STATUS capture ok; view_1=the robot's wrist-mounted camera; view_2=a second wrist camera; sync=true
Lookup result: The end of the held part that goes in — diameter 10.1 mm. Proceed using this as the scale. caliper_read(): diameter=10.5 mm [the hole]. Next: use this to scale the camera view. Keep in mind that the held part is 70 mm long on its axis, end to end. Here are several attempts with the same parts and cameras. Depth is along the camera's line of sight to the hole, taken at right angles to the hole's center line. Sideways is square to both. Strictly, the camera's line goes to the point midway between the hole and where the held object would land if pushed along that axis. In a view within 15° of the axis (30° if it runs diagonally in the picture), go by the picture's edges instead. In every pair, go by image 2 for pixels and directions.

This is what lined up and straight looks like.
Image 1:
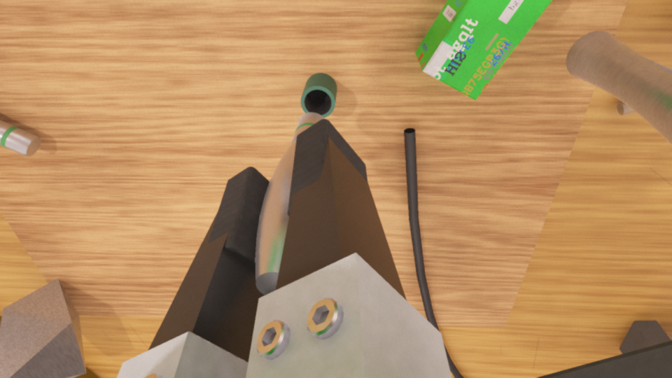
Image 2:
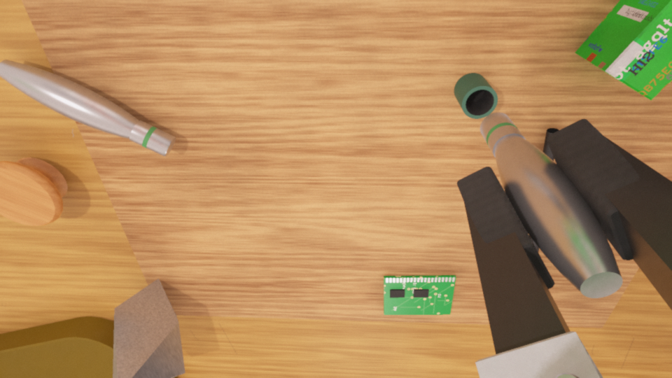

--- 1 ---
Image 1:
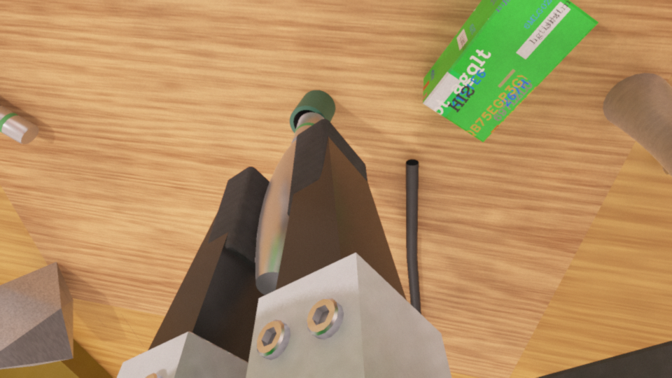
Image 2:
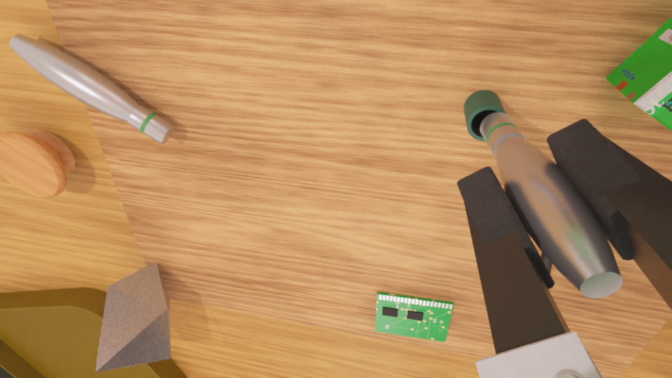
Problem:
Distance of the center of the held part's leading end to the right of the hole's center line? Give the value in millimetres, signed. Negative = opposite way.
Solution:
2
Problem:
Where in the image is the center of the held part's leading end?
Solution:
x=494, y=125

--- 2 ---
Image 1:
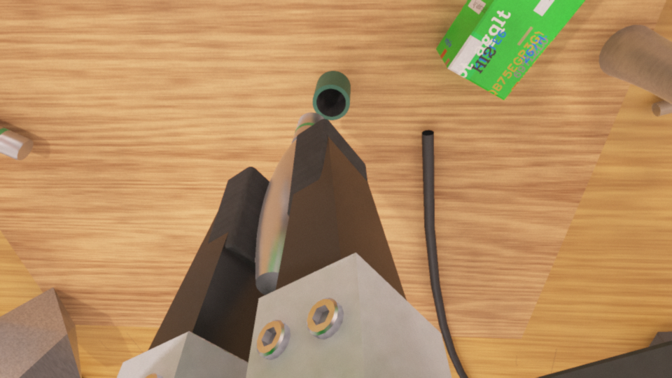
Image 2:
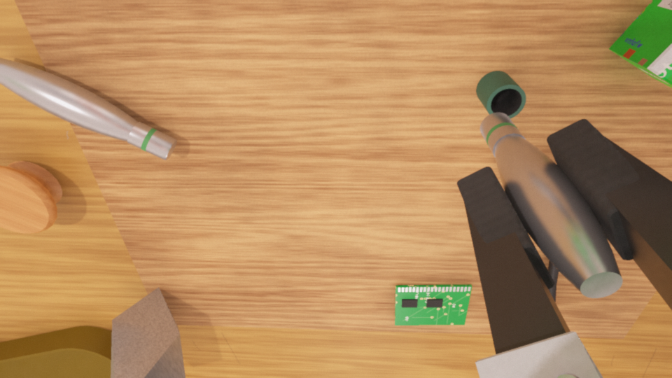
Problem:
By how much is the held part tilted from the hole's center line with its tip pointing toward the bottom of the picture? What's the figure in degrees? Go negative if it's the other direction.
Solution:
0
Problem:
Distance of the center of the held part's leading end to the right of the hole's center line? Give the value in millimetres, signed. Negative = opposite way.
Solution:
-6
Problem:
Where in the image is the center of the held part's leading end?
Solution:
x=494, y=125

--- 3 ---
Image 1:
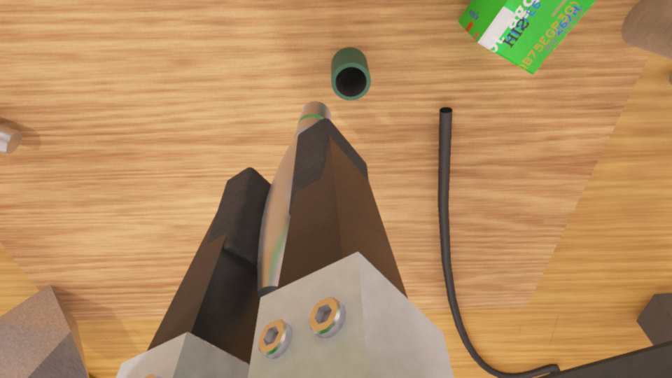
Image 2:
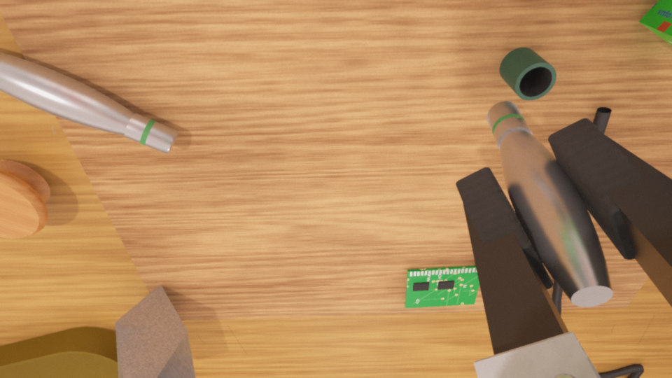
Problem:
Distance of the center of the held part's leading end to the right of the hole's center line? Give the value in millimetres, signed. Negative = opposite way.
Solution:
-14
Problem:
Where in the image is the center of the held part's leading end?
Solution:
x=502, y=114

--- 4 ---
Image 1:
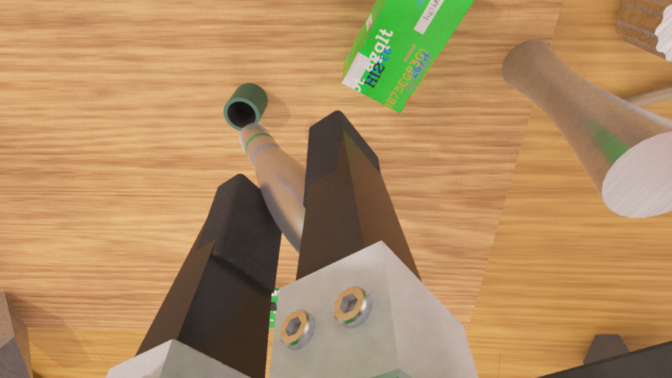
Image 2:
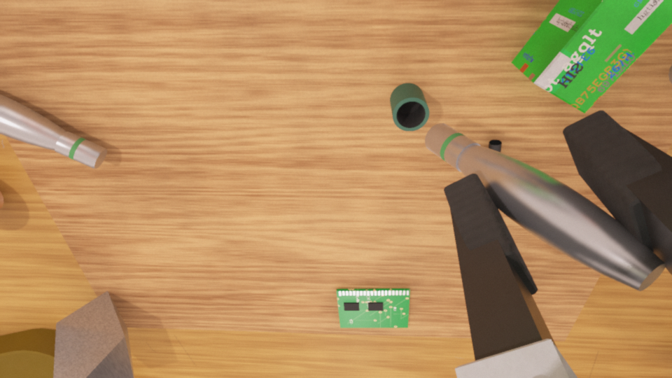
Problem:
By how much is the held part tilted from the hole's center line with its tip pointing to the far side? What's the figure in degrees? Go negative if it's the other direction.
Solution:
-12
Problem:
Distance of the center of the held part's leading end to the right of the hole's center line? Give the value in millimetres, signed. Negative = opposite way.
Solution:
6
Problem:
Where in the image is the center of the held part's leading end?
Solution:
x=436, y=136

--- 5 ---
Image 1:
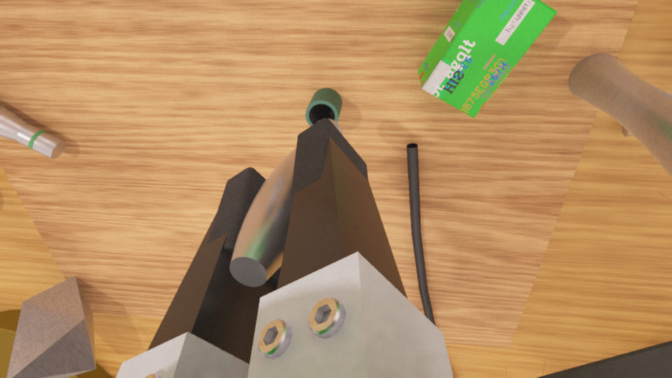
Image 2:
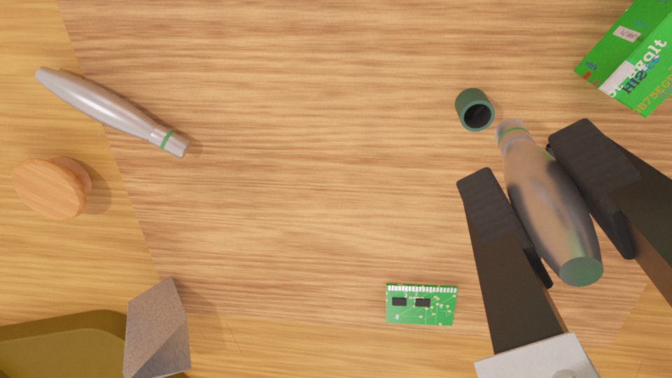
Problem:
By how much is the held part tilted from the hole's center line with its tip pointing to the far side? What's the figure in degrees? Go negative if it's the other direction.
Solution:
5
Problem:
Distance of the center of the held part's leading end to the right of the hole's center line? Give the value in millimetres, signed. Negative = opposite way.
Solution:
7
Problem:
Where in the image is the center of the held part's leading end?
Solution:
x=509, y=132
